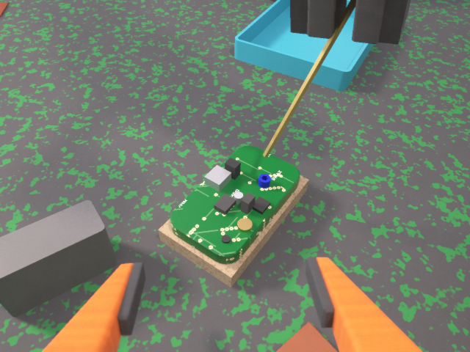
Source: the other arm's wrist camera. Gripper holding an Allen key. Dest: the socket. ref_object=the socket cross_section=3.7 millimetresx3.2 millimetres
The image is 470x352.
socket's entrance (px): (264, 178)
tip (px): (265, 155)
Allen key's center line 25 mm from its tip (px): (287, 118)
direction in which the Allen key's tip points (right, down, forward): [-0.34, 0.66, 0.67]
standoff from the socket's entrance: 14.5 mm
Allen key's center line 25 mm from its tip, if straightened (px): (270, 116)
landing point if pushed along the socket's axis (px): (263, 175)
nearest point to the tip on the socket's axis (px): (267, 158)
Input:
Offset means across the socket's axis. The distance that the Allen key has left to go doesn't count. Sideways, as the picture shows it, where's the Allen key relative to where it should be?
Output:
Too far left
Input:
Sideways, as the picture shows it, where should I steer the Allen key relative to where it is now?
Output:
Further right
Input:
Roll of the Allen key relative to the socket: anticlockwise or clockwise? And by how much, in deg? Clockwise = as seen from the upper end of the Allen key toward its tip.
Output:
Hard to tell from this view: probably between 30° clockwise and 23° anticlockwise. I'd look again from closer, or from another side.
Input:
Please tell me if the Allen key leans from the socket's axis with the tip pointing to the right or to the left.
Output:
left
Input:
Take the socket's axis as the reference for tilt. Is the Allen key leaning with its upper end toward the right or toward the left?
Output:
Its upper end is leaning toward the right.
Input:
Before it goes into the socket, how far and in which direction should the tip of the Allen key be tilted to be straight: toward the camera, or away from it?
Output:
4° away from the camera
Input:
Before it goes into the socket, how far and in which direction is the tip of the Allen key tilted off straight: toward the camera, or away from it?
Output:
4° toward the camera
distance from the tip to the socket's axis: 2.0 mm
